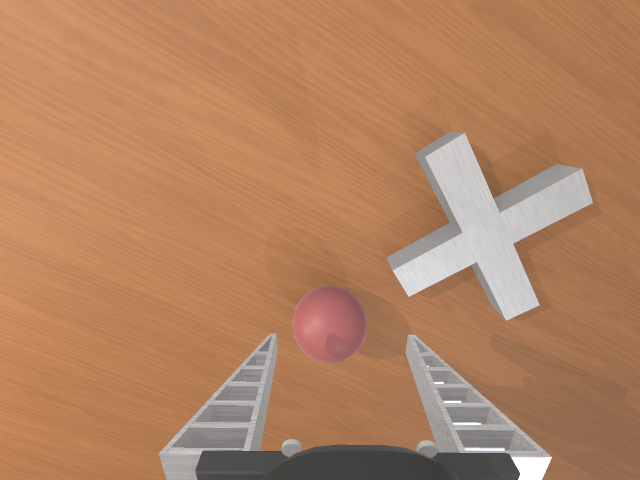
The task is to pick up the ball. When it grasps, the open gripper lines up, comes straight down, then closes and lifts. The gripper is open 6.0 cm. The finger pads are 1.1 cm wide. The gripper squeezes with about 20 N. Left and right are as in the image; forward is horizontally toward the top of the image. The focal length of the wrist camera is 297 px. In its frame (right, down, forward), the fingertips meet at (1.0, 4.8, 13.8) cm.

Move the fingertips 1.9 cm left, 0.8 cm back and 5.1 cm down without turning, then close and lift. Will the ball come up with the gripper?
No

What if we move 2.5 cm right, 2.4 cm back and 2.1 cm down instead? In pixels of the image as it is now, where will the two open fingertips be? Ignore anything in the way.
(330, 351) and (437, 351)

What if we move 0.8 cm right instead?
(293, 342) and (423, 343)

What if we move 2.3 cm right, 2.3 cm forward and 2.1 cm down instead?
(326, 276) and (446, 277)

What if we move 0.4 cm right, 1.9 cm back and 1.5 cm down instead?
(290, 353) and (403, 353)
